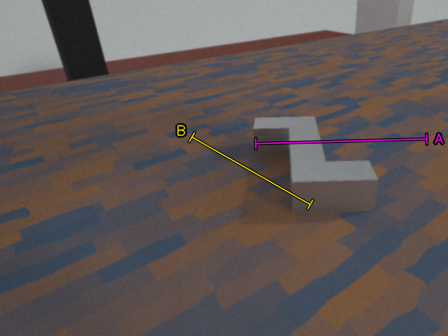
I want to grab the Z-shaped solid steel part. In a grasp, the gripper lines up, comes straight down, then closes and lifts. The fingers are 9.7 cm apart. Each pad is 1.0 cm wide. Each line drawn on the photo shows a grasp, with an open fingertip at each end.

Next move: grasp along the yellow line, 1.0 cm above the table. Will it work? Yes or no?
No
